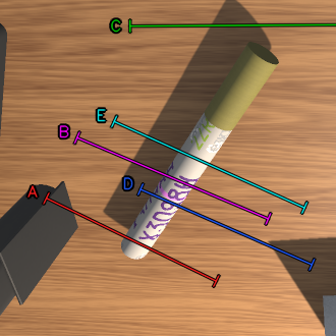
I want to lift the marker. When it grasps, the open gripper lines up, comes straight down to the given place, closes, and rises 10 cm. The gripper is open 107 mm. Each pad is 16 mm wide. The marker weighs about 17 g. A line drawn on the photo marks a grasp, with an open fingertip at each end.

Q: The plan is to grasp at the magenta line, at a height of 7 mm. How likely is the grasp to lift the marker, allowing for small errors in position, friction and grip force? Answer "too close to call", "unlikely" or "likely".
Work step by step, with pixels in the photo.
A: Open fingertips: (77, 137) and (268, 218)
Way in: clear.
The fingers overlap it by 9 mm from their tips.
Width at the pads: 17 mm
Once gripped, the pads press on it head-on.
Weight: about 17 g
Center of mass: (191, 161), 15 mm horizontally from the middle of where it's gripped
The pads can hold that.
Answer: likely
